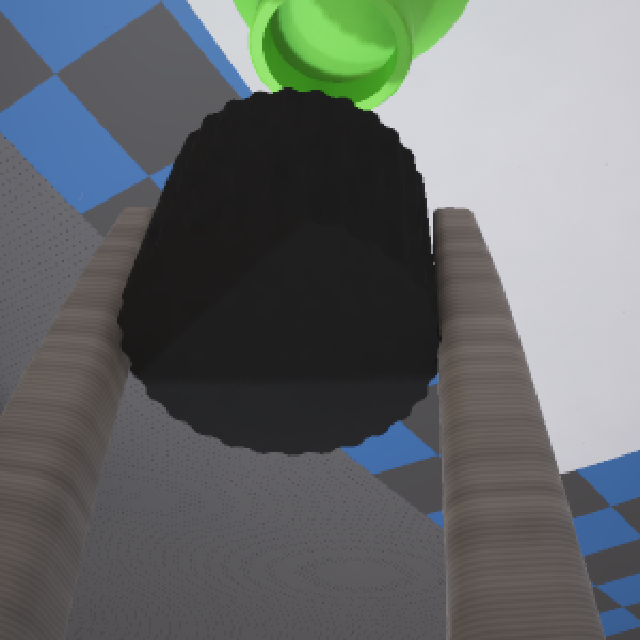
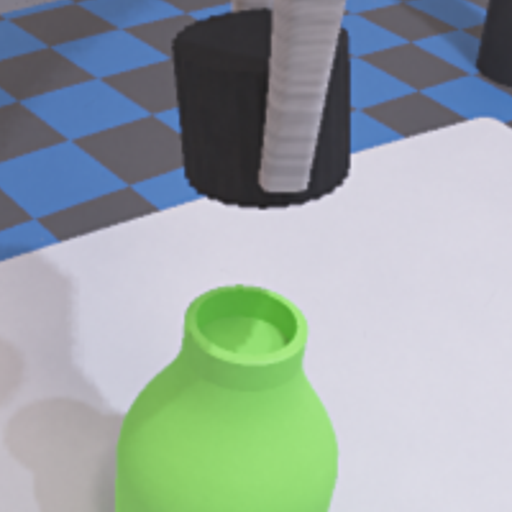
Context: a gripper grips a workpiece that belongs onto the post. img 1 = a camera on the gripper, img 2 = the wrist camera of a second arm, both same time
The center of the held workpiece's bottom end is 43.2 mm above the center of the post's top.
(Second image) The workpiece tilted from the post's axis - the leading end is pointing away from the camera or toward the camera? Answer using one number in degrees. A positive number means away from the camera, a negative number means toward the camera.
-2

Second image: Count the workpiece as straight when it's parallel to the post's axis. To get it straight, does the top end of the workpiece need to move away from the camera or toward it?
Toward

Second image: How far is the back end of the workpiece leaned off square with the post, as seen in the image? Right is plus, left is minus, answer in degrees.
-9°

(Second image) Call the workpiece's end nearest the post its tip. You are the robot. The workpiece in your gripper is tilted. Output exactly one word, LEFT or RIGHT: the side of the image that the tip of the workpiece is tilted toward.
RIGHT
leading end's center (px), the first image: [296, 205]
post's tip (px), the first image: [329, 50]
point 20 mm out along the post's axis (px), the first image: [317, 111]
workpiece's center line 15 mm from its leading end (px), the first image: [288, 269]
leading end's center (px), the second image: [267, 167]
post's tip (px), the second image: [246, 321]
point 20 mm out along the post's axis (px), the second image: [255, 253]
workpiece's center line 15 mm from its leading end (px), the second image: [264, 104]
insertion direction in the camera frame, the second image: [-0.03, 0.75, 0.66]
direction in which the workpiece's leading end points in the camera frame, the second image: [0.11, 0.78, 0.62]
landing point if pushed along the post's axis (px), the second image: [247, 322]
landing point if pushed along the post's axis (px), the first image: [327, 50]
